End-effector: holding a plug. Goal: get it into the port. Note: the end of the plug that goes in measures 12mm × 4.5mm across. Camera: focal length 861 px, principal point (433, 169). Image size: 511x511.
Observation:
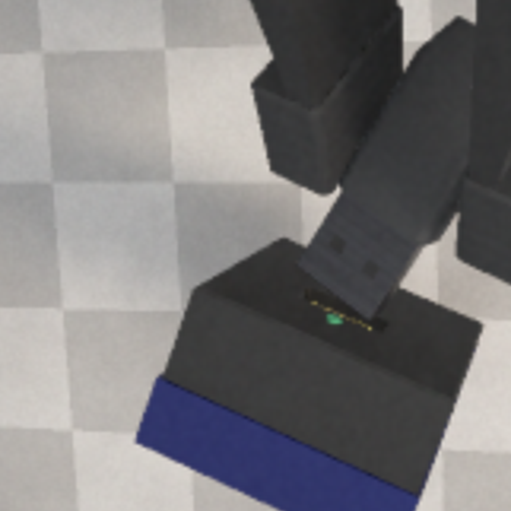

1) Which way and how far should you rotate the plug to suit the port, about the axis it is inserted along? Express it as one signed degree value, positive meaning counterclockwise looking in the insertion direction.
+8.8°
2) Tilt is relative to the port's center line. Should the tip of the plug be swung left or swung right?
It should be swung right.
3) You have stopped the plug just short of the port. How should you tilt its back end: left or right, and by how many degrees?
Left, 10.9°
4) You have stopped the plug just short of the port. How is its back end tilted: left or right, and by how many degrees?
Right, 10.9°
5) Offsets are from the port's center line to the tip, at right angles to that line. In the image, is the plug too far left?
Yes
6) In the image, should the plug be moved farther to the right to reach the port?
Yes
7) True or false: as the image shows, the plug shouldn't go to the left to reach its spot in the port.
True
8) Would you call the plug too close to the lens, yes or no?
Yes
